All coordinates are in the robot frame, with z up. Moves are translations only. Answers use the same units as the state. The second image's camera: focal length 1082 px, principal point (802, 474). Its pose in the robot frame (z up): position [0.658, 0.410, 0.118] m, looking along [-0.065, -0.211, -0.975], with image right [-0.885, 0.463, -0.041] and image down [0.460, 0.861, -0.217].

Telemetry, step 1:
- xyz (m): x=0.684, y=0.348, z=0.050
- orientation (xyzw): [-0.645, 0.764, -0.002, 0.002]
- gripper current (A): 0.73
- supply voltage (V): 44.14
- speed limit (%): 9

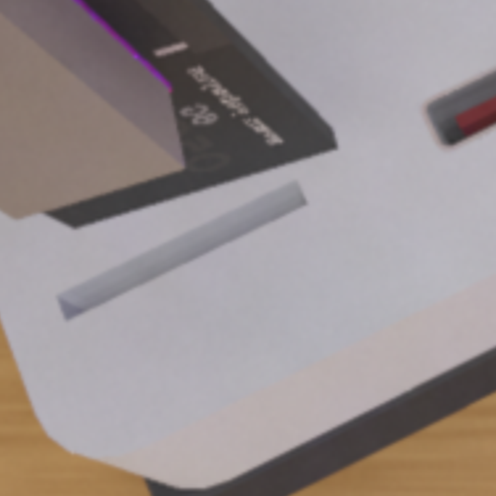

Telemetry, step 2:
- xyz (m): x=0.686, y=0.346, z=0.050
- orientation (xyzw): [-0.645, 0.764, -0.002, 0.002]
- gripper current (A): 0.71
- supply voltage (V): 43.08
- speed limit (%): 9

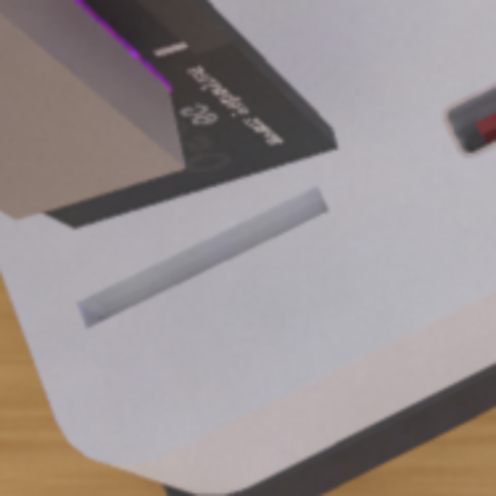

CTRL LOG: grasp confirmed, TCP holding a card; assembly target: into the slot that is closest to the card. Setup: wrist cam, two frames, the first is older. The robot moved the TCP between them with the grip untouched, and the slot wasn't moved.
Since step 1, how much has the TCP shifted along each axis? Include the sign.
x=0.002, y=-0.002, z=0.000

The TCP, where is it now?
x=0.686, y=0.346, z=0.050

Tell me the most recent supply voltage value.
43.08 V
